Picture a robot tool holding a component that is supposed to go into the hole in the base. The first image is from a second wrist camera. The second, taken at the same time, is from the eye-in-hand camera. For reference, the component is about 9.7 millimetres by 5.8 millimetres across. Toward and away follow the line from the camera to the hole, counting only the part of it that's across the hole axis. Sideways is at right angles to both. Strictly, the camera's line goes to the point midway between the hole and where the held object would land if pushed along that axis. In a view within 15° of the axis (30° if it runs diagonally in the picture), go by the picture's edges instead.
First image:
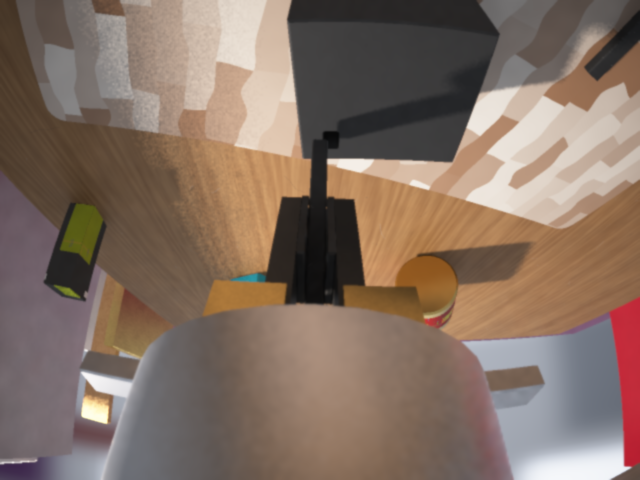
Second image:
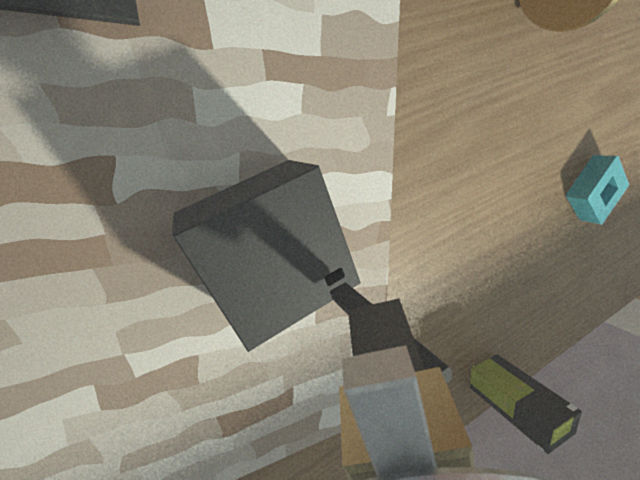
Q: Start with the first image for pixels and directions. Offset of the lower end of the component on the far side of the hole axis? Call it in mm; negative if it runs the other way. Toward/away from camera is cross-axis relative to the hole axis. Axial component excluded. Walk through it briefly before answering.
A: The first image: tip at (319, 148), hole at (330, 140)
The second image: tip at (339, 291), hole at (334, 276)
Let g be the gap along the axis, d the offset away from the first image's camera, and s the offset to the right in the first image
s ≈ -4.2 mm
In the first image it looks 3.0 mm out along the axis: 0.72 g + 0.69 d + 0.01 s = 3.0
In the second image it looks 3.6 mm across the axis (down is positive): -0.91 d - 0.42 s = 3.6
Solving: g = 6.2 mm, d = -2.0 mm
So: -2.0
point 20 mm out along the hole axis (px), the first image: (330, 180)
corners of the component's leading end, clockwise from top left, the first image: (312, 139), (328, 139), (327, 156), (312, 156)
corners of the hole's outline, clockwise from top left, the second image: (323, 276), (341, 266), (345, 276), (328, 287)
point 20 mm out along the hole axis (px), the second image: (355, 294)
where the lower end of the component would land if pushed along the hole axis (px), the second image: (333, 285)
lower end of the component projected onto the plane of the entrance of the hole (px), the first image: (320, 136)

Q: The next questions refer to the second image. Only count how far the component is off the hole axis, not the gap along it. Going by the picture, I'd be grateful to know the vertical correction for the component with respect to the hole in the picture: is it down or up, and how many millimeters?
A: Up, 3.5 mm

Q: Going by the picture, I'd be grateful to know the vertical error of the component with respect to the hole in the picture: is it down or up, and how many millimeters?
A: Down, 3.5 mm
